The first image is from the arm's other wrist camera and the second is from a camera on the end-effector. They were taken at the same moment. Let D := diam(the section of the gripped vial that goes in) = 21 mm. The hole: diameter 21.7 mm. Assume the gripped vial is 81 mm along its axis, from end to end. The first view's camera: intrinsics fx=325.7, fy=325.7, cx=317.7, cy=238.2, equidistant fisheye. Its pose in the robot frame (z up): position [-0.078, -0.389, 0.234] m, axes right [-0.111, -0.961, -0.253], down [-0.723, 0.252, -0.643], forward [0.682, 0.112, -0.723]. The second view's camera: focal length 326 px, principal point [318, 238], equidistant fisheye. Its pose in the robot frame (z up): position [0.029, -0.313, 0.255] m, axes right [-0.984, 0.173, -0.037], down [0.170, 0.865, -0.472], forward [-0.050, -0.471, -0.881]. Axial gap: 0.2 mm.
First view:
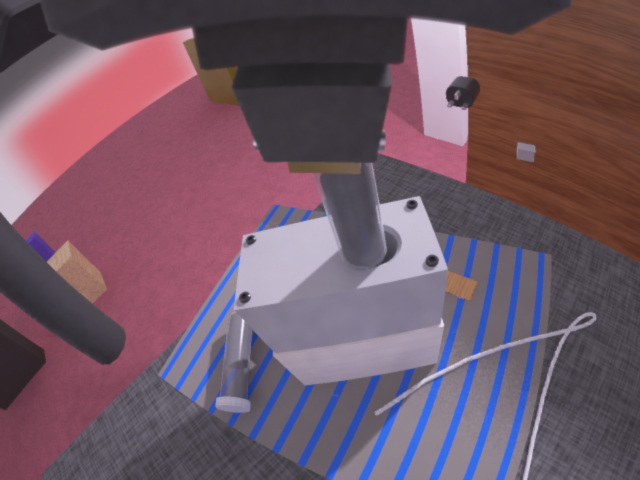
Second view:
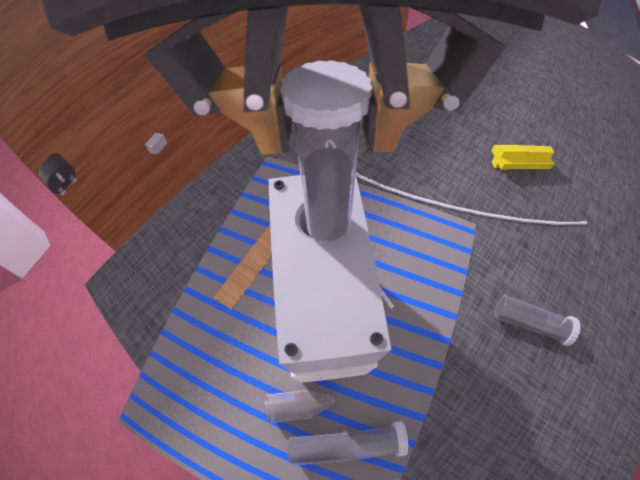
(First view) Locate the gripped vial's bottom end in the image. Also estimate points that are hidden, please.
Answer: [363, 252]
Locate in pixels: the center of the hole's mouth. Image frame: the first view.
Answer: [373, 244]
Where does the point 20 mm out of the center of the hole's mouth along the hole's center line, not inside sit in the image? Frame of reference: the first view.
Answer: [367, 213]
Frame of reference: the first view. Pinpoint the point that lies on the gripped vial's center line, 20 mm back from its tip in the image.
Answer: [356, 222]
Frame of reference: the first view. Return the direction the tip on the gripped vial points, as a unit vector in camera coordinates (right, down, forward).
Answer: [0.25, 0.64, 0.72]
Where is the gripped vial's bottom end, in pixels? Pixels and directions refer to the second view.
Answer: [329, 226]
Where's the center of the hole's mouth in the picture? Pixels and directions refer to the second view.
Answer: [320, 218]
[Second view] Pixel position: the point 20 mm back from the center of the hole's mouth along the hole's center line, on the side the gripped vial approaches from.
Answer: [319, 194]
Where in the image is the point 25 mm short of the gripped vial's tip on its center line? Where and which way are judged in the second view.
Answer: [328, 196]
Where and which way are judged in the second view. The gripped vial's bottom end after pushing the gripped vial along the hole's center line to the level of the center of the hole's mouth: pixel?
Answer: [329, 226]
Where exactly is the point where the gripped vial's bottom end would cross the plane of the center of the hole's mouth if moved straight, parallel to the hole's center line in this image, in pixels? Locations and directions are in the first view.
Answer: [363, 252]
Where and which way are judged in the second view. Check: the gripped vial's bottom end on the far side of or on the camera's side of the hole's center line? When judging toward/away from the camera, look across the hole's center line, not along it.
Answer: camera's side
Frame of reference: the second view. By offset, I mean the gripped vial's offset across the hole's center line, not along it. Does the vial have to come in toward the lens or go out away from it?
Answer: out
